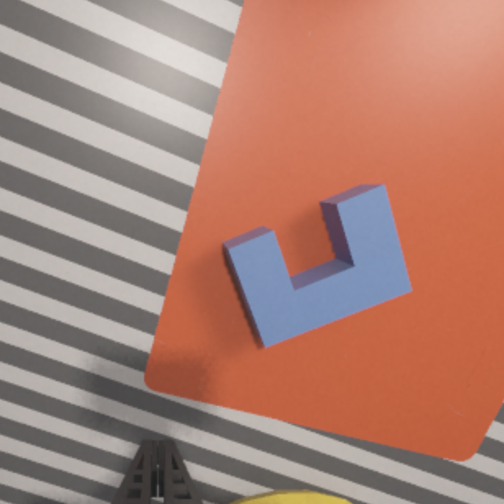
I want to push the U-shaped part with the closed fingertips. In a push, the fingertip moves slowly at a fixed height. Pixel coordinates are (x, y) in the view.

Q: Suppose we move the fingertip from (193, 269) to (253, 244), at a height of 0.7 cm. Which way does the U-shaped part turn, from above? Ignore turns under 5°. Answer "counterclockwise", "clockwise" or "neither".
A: clockwise
